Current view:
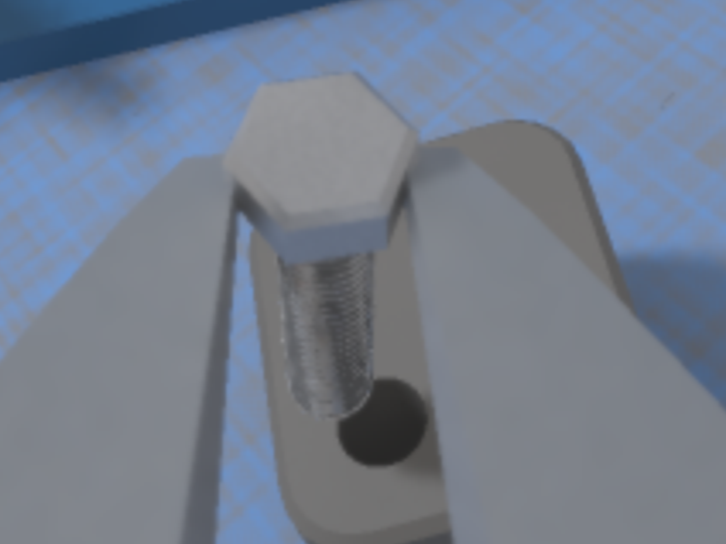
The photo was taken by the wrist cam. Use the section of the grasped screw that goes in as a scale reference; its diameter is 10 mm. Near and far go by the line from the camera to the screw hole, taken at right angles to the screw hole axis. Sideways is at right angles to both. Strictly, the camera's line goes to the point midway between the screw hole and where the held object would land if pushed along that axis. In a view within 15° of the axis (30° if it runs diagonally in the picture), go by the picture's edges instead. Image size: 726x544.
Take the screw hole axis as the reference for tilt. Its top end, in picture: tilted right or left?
right

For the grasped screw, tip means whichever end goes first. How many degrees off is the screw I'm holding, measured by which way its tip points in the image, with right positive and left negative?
-11°

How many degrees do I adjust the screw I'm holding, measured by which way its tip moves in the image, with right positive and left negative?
11°

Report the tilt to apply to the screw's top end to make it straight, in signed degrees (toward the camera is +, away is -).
-10°

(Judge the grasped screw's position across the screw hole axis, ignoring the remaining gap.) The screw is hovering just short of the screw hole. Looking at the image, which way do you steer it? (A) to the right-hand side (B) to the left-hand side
A

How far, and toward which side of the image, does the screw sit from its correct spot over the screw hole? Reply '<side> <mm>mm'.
left 3mm

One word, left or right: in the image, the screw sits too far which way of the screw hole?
left
